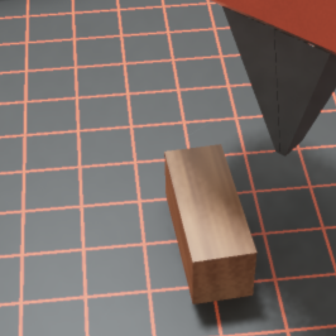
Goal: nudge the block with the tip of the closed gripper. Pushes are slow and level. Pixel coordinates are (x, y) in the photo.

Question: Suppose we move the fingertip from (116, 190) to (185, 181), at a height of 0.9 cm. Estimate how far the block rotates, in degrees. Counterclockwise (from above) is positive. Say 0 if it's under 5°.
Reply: -25

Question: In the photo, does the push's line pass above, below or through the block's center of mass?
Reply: Above it

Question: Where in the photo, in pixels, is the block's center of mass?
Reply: (207, 221)

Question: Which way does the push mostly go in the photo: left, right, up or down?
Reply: right
